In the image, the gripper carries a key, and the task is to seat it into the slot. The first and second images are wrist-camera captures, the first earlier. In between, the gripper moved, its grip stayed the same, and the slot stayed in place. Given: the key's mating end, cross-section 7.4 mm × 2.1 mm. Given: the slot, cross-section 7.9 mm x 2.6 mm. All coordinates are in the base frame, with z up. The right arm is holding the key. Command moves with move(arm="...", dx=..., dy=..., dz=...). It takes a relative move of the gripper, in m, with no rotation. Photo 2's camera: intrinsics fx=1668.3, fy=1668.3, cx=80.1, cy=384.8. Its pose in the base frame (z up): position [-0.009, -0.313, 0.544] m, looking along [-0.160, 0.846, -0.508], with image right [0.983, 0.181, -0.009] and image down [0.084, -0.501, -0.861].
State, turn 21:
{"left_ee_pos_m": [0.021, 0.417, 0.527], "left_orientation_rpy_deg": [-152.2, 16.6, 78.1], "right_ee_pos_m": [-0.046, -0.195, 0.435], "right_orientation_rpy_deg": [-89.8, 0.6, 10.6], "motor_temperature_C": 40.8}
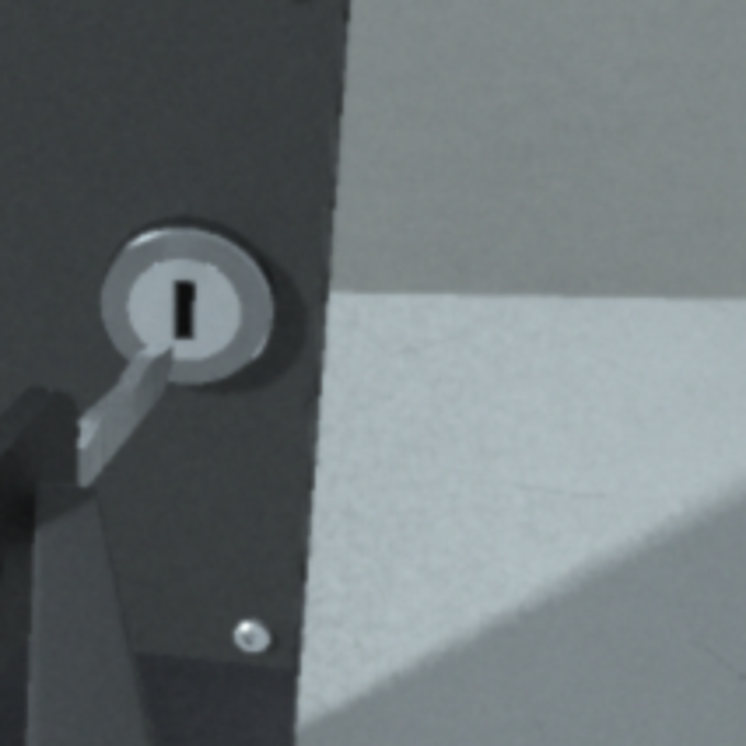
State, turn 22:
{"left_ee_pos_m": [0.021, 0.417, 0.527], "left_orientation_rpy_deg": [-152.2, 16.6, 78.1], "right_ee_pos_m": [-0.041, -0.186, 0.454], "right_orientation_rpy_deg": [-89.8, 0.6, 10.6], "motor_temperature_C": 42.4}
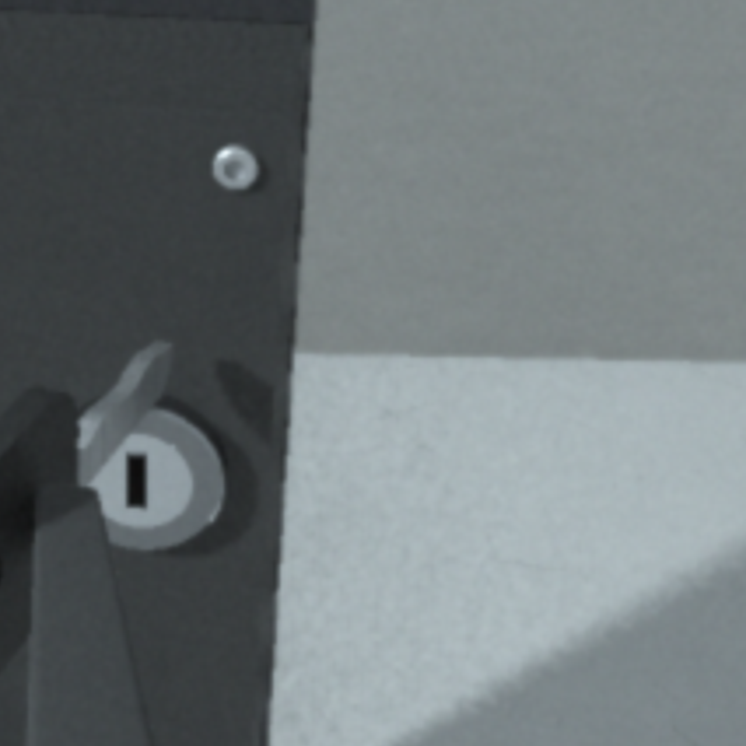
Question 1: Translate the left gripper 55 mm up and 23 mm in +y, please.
move(arm="left", dx=0.000, dy=0.023, dz=0.055)

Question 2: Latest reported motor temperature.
42.4 C
